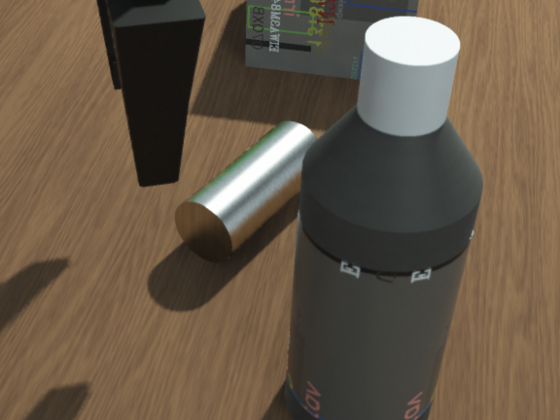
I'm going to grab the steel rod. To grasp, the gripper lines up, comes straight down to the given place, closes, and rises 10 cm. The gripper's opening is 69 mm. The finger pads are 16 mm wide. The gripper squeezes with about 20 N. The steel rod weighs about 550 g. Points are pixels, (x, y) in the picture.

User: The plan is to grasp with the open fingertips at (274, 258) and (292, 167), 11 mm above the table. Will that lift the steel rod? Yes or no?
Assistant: No
